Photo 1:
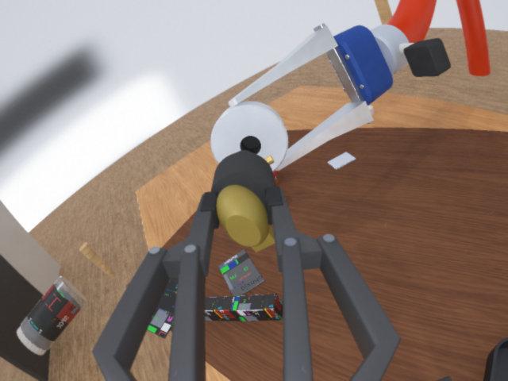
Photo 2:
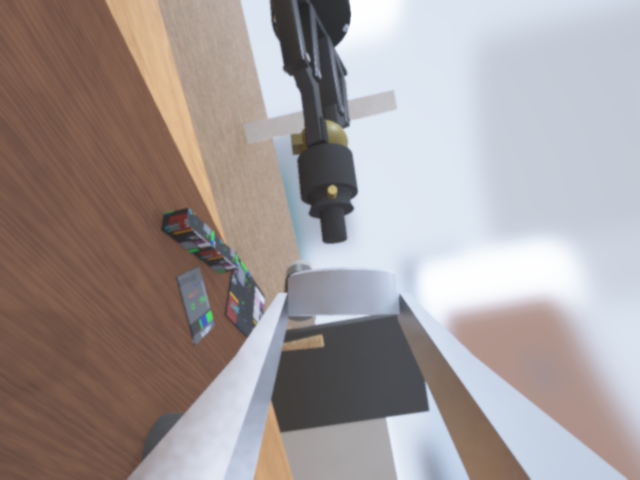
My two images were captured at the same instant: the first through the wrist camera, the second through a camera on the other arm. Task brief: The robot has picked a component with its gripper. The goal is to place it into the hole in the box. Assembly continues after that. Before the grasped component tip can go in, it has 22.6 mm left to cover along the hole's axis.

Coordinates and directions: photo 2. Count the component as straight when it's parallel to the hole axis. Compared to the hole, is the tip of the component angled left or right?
Right.
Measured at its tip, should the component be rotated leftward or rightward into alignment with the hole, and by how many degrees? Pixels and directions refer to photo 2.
Leftward, 5°
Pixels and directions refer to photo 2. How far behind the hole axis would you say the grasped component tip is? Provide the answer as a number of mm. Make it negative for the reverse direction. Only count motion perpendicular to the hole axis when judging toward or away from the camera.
5
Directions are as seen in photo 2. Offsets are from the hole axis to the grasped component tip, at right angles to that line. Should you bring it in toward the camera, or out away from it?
In toward the camera
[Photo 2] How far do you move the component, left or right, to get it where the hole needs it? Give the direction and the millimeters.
1 mm right
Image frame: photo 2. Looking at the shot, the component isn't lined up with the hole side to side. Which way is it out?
Left
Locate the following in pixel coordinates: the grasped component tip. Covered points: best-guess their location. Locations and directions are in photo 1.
[244, 159]
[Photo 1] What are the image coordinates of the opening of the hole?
[250, 146]
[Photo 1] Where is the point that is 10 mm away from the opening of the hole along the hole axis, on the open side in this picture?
[249, 149]
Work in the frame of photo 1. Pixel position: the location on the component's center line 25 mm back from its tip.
[243, 175]
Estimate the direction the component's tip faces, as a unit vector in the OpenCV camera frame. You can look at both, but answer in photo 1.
[-0.03, -0.51, 0.86]
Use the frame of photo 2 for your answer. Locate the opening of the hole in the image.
[338, 275]
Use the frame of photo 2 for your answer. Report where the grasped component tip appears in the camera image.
[335, 240]
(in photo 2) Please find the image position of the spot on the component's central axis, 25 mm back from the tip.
[330, 203]
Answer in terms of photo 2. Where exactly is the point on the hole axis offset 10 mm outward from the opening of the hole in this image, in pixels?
[337, 259]
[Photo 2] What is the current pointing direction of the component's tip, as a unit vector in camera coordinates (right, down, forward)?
[0.11, 0.96, -0.24]
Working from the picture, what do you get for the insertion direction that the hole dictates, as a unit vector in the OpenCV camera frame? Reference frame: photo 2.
[0.02, 0.96, -0.27]
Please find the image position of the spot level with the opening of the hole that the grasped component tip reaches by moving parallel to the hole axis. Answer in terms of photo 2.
[336, 277]
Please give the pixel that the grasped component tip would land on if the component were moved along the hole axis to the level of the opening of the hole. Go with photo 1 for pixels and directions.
[246, 150]
